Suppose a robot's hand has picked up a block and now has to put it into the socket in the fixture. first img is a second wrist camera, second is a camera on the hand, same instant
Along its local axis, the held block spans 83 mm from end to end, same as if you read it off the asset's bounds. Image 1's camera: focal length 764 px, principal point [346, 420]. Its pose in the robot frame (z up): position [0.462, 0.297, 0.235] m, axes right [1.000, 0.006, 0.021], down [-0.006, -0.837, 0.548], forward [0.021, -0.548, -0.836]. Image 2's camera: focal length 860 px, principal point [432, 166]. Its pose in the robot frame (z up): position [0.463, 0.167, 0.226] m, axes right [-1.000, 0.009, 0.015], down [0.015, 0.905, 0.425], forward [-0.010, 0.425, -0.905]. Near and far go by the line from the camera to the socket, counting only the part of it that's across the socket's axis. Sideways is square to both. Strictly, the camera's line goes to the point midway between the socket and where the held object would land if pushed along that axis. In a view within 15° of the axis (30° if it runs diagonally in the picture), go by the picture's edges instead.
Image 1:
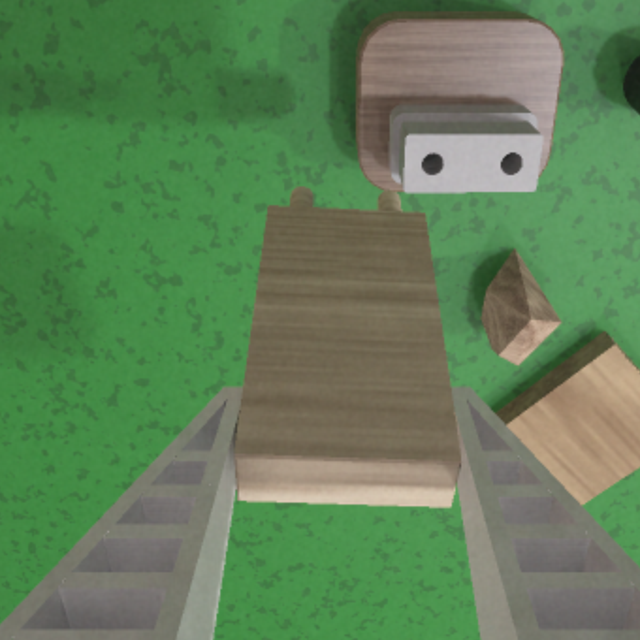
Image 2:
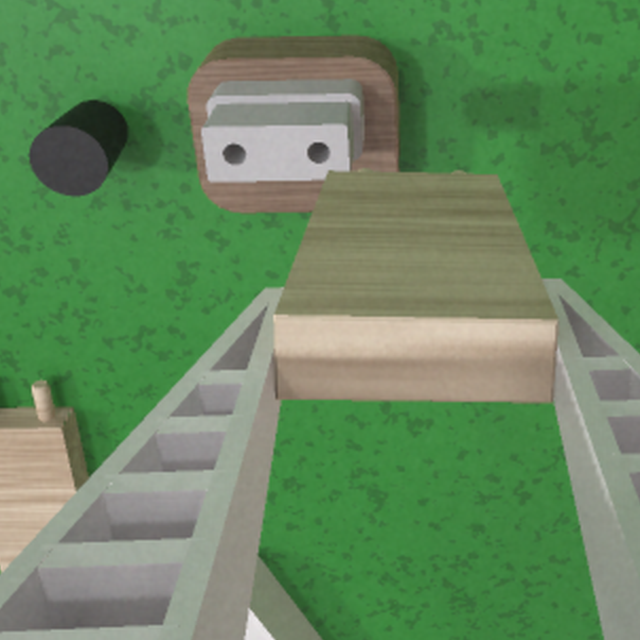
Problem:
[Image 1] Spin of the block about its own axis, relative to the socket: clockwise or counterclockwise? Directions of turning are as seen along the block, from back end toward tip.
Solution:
Clockwise
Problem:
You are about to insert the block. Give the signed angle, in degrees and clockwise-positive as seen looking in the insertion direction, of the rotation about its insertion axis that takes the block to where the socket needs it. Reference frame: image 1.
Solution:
-2.8°
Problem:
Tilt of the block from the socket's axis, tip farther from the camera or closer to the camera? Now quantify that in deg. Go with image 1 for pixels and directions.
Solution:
10.7° closer
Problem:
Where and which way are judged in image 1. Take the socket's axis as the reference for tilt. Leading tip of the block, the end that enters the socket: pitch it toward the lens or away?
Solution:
Away
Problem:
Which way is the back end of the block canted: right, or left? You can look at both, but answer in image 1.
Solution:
It's canted left.
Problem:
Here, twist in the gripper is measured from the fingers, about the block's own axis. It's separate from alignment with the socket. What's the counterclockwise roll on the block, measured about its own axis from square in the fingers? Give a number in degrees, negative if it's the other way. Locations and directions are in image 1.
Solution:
-3.1
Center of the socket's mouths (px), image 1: [472, 164]
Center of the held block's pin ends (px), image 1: [345, 197]
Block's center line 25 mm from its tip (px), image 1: [345, 260]
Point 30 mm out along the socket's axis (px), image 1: [494, 201]
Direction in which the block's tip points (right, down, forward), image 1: [0.00, -0.71, 0.71]
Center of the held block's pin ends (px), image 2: [411, 180]
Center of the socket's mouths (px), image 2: [276, 153]
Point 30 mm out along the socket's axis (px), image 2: [254, 215]
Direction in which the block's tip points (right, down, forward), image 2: [-0.03, -0.23, 0.97]
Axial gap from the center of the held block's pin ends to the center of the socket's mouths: 0.0197 m
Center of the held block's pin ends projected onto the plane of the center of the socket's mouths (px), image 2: [412, 142]
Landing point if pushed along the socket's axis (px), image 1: [343, 173]
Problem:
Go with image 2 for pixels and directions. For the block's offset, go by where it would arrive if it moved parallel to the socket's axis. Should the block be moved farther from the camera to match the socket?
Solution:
Yes
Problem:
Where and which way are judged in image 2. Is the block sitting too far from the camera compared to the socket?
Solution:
No
